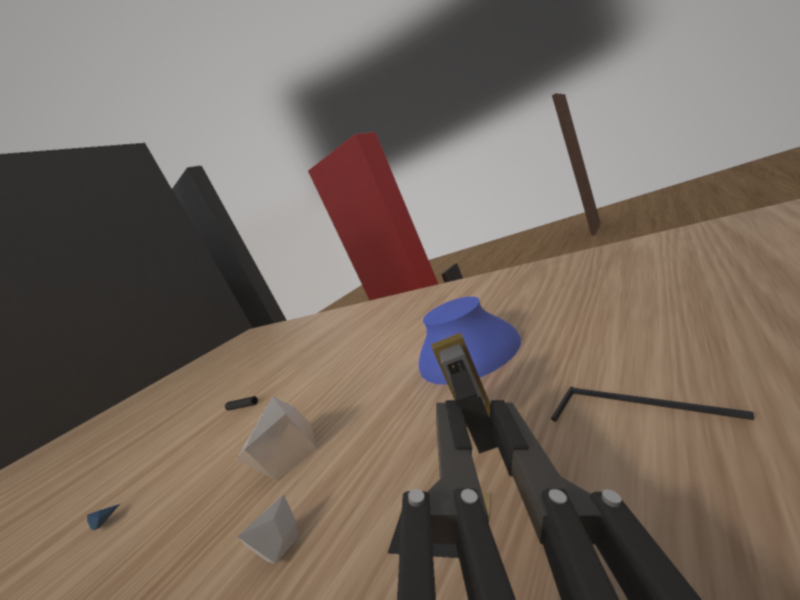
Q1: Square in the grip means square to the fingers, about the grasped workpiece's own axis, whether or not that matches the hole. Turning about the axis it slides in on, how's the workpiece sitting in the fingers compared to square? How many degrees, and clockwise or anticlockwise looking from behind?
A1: 22.8 degrees anticlockwise
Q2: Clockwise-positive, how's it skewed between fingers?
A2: -22.8°
